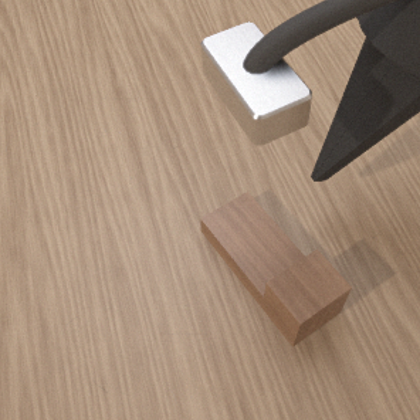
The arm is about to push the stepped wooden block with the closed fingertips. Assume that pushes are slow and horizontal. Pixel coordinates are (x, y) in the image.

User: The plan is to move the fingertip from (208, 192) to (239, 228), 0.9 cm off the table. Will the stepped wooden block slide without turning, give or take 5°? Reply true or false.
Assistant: true
